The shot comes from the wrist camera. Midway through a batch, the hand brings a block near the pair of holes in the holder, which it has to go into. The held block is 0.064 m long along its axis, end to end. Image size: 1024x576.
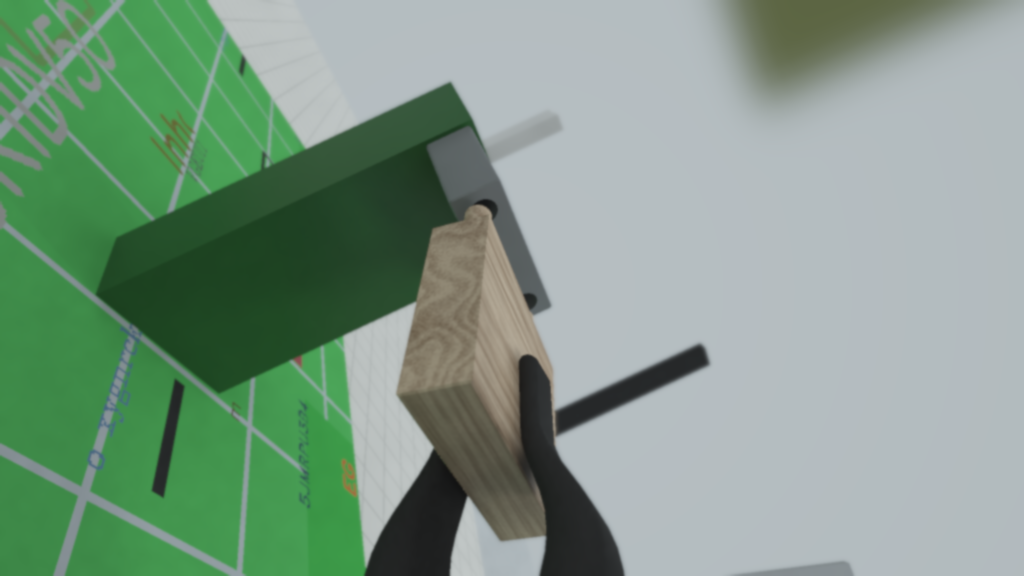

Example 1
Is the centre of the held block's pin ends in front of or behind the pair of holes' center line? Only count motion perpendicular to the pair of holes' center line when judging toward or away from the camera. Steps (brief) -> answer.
Leading end at (501, 269), pair of holes at (506, 260)
Gap along the axis ≈ 4.5 mm
Pushed straight in, it lands at (497, 259)
Its miss has a component of 4.8 px toward the viewer
Scale that way ≈ 2.65 px/mm
Offset = 4.8 / 2.65 = 1.8 mm
Answer: in front
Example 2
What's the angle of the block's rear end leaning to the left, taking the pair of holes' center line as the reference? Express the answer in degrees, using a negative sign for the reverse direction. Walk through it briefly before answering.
Leading end at (501, 269)
50 mm back along its center line: (492, 416)
If it were straight, that would be at (565, 407)
The difference has a component of 69.3 px to the left
At about 4.62 px/mm, that's 69.3 / 4.62 = 15.0 mm
Its rear end leans asin(15.0 / 50) = 17° that way, so its leading end points to the right
Answer: 17
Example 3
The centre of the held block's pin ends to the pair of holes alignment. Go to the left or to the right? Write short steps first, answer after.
Leading end at (501, 269), pair of holes at (506, 260)
Gap along the axis ≈ 4.5 mm
Pushed straight in, it lands at (497, 259)
Its miss has a component of 7.7 px to the left
Scale that way ≈ 3.49 px/mm
Offset = 7.7 / 3.49 = 2.2 mm
Answer: right
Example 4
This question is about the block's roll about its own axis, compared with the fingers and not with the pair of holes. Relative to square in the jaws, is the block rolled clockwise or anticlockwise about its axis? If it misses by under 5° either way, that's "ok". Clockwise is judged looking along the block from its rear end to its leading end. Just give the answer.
ok
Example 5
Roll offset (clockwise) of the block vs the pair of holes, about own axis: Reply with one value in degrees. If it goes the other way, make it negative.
1
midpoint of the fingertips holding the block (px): (496, 373)
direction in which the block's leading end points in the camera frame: [0.03, -0.66, 0.75]
